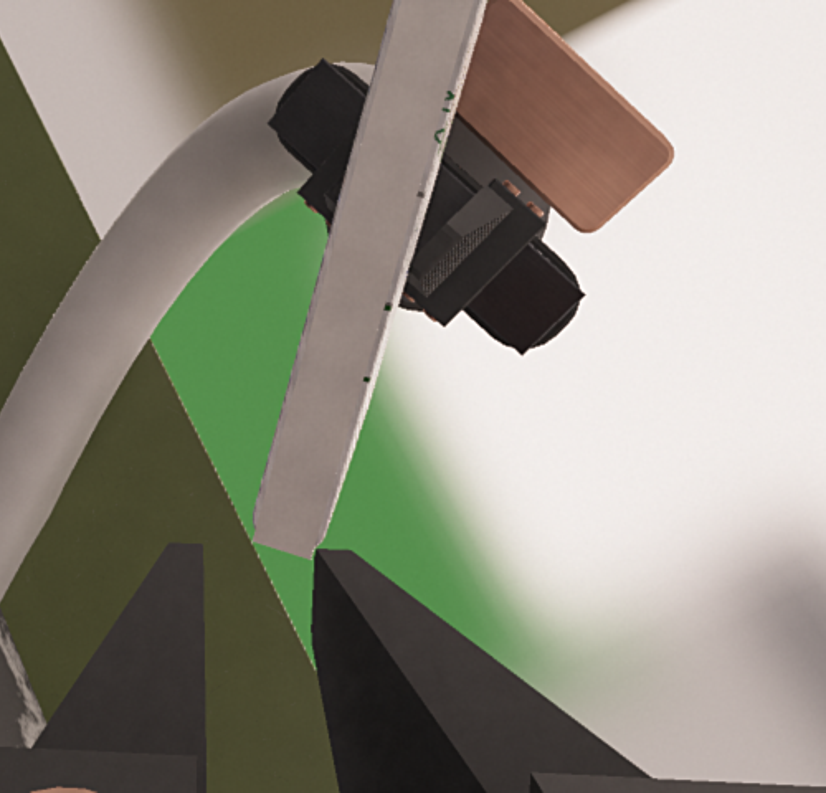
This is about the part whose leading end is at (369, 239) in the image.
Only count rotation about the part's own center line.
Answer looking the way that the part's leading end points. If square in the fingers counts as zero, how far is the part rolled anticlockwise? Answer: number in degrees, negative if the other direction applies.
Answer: -28
